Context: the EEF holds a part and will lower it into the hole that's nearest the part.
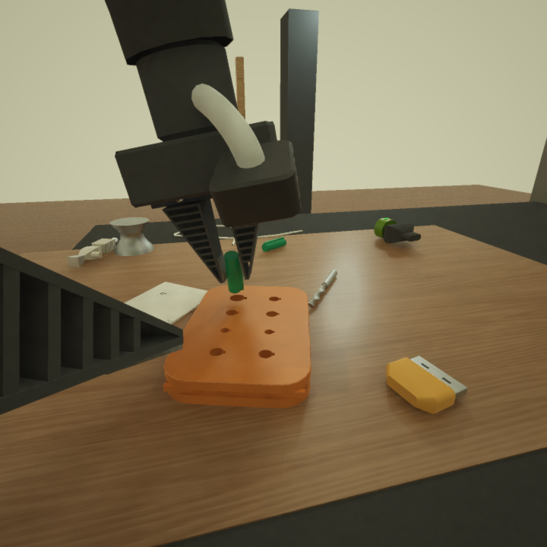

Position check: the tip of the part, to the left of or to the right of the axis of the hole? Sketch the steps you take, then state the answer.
Bottom at x=235, y=288, hole at x=237, y=297
Gap along the axis ≈ 7.6 mm
Pushed straight in, it lands at x=235, y=297
Its miss has a component of 1.8 px to the left
Scale that way ≈ 1.27 px/mm
Offset = 1.8 / 1.27 = 1.4 mm
Answer: Left
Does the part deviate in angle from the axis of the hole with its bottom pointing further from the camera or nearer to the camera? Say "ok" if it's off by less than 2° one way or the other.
Further
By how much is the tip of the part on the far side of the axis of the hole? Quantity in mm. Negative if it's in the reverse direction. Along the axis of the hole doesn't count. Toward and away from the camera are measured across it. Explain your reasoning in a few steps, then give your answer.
Bottom at x=235, y=288, hole at x=237, y=297
Gap along the axis ≈ 7.6 mm
Pushed straight in, it lands at x=235, y=297
Its miss has a component of 0.6 px further from the camera
Scale that way ≈ 0.55 px/mm
Offset = 0.6 / 0.55 = 1.1 mm
Answer: 1.1
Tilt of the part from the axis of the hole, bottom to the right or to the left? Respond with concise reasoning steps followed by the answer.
Bottom at x=235, y=288
30 mm back along its center line: x=231, y=260
If it were straight, that would be at x=233, y=252
The difference has a component of 1.7 px to the left
At about 1.37 px/mm, that's 1.7 / 1.37 = 1.2 mm
Its top leans asin(1.2 / 30) = 2° that way, so its bottom points to the right
Answer: Right
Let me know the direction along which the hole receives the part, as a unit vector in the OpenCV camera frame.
[0.00, 0.93, 0.37]
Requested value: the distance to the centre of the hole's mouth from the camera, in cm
27.5 cm
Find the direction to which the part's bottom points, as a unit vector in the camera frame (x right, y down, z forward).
[0.00, 0.72, 0.70]
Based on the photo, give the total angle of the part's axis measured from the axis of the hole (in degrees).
22°
